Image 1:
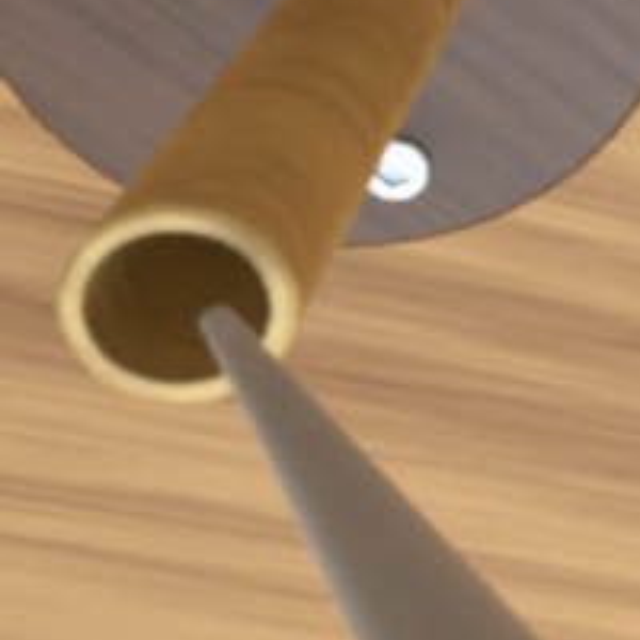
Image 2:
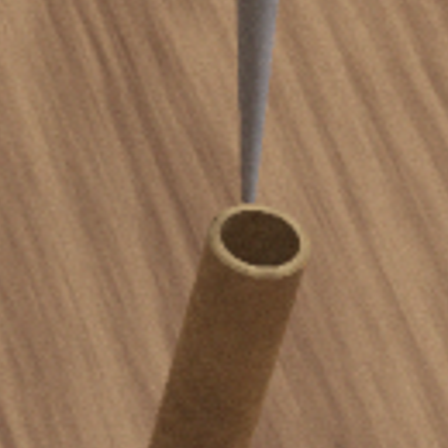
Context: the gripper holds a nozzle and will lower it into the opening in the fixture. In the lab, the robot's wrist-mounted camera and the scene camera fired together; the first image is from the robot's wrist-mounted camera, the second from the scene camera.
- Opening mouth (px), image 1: (177, 308)
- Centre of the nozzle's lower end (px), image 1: (217, 319)
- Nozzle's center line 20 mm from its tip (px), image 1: (341, 499)
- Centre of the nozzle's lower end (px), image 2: (248, 201)
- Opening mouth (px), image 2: (259, 238)
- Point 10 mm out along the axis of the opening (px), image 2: (278, 174)
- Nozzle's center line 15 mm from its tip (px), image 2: (253, 72)
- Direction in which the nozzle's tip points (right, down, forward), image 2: [0.04, 0.93, 0.37]
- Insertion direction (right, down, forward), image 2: [-0.04, 0.68, 0.74]
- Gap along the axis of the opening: 4 mm
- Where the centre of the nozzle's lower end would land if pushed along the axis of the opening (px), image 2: (241, 224)
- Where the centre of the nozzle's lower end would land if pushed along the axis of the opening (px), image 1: (232, 294)

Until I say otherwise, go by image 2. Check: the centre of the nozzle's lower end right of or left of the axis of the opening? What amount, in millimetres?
2 mm left

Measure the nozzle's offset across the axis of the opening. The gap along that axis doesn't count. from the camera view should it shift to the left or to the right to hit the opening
to the right

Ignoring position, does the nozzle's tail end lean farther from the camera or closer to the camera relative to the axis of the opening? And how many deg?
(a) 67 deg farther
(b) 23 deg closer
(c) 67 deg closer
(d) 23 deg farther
d

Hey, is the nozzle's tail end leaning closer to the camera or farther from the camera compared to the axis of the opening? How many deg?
23 deg farther

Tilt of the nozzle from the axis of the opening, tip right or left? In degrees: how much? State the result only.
12 deg right

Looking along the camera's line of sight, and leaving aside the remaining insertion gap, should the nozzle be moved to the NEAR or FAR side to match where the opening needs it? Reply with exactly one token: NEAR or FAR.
NEAR

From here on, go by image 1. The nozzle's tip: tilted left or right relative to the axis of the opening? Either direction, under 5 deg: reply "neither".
Left

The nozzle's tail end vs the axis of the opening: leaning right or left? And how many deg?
24 deg right

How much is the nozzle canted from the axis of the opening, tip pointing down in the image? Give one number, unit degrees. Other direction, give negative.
-9

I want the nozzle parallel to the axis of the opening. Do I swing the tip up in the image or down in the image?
Down
